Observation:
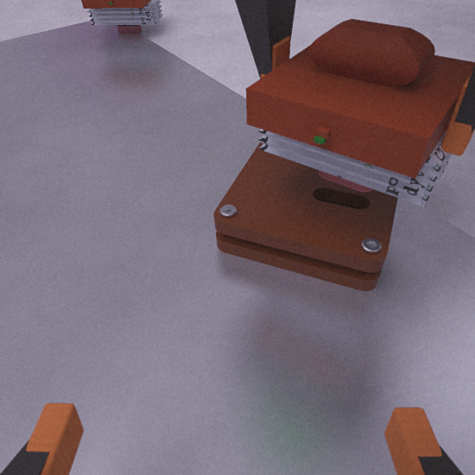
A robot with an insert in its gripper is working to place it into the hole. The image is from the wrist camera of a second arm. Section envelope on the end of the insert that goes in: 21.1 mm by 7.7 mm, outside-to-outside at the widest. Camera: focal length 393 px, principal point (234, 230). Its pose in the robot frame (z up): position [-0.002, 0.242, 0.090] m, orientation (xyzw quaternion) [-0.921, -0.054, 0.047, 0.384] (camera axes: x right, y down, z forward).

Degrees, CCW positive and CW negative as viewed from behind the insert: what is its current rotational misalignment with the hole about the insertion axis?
-13.4°
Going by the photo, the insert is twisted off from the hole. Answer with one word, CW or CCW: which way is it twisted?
CW
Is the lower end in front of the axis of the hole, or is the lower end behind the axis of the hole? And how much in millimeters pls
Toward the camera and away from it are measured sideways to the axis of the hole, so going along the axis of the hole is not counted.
in front, 3.6 mm
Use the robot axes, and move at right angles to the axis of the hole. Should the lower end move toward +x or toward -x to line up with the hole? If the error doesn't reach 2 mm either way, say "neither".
neither
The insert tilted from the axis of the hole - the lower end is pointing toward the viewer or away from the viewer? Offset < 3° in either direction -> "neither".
neither
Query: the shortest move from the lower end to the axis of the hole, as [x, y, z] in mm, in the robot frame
[0.2, 3.7, 0.0]
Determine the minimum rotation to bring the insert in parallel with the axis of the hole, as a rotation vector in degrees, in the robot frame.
[0, 0, 0]
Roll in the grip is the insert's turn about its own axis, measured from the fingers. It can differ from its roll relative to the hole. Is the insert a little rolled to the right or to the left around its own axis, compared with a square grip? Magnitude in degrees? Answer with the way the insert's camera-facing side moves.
0.0°
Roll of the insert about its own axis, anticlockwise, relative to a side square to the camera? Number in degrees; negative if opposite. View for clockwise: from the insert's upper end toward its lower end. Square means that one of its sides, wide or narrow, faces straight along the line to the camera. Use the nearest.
-18.2
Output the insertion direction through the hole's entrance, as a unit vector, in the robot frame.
[0.00, 0.00, -1.00]
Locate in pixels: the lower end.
(345, 179)
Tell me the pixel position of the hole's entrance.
(340, 198)
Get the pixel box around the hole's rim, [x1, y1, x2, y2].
[312, 187, 370, 209]
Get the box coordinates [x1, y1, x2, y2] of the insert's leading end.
[319, 167, 373, 191]
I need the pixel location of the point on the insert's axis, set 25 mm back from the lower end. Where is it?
(358, 114)
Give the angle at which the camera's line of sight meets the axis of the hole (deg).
51.0°
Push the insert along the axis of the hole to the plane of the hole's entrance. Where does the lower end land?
(340, 204)
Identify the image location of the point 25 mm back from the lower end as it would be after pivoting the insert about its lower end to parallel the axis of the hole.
(358, 114)
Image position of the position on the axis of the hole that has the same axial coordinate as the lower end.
(345, 173)
